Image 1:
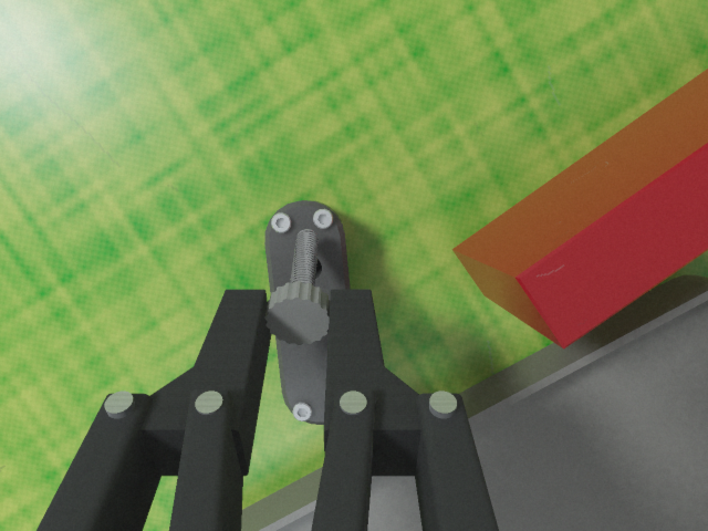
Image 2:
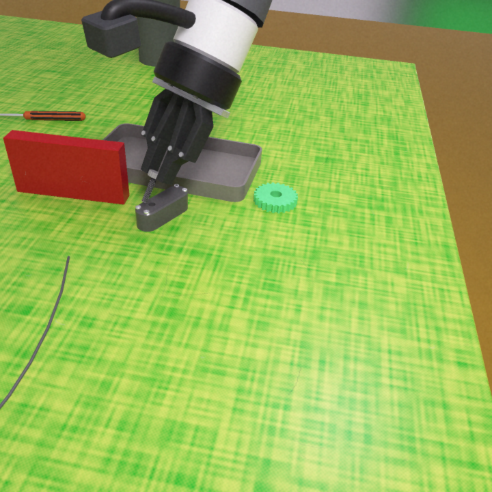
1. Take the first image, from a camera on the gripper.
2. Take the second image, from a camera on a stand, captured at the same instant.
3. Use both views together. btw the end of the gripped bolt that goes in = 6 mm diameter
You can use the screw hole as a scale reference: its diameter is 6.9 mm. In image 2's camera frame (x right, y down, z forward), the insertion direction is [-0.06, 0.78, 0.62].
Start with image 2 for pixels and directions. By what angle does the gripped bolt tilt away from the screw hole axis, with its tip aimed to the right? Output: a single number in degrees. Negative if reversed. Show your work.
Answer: Tip at (144, 201)
30 mm back along its center line: (156, 173)
If it were straight, that would be at (142, 175)
The difference has a component of 14.1 px to the right
At about 1.07 px/mm, that's 14.1 / 1.07 = 13.2 mm
Its rear end leans asin(13.2 / 30) = 26° that way, so its tip points to the left
=> -26
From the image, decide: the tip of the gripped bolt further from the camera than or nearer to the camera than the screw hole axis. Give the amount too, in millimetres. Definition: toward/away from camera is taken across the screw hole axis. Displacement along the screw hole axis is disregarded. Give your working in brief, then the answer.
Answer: Tip at (144, 201), screw hole at (151, 204)
Gap along the axis ≈ 6.8 mm
Pushed straight in, it lands at (144, 207)
Its miss has a component of 3.0 px nearer to the camera
Scale that way ≈ 0.57 px/mm
Offset = 3.0 / 0.57 = 5.3 mm
=> nearer, 5.3 mm
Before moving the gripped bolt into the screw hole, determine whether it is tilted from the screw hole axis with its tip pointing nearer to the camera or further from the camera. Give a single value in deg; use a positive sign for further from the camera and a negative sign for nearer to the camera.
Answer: -19
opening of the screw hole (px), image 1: (309, 268)
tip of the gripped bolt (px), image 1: (307, 237)
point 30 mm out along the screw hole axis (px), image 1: (301, 285)
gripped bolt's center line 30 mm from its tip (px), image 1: (298, 317)
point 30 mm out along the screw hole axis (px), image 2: (150, 178)
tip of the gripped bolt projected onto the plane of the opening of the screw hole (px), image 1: (309, 236)
